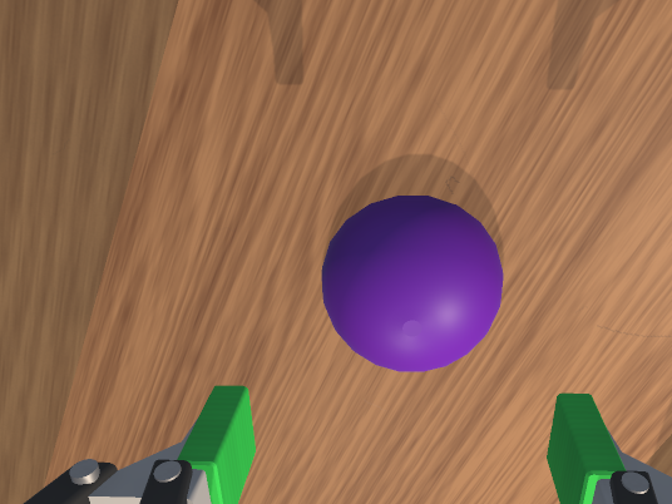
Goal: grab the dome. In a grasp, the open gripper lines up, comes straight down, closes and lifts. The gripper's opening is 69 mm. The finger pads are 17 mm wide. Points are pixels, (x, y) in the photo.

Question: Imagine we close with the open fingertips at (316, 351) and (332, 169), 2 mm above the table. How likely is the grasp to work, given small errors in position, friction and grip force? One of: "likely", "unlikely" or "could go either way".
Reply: unlikely
